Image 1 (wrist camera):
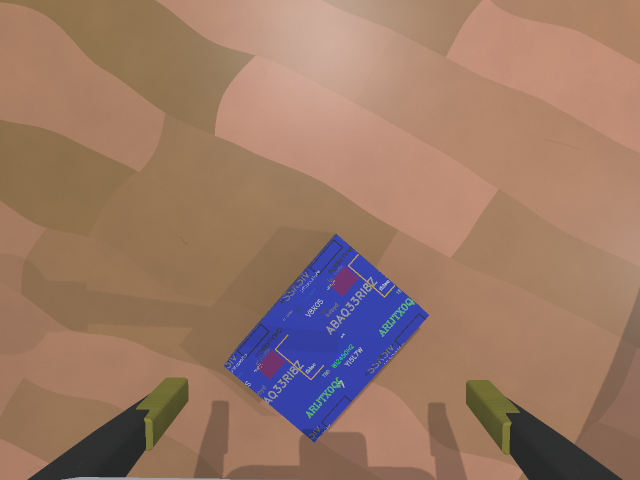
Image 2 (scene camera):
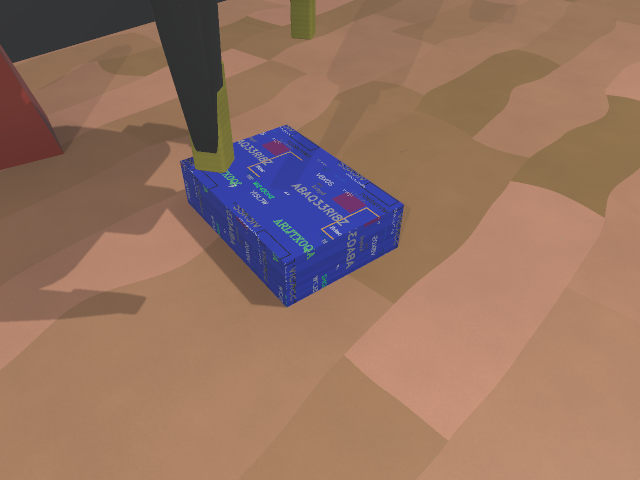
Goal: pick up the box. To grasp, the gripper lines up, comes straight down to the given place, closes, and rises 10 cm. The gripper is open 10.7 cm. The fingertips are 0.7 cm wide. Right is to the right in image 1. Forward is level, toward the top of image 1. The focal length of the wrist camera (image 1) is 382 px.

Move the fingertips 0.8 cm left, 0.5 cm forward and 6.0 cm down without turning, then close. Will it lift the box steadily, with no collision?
Yes.
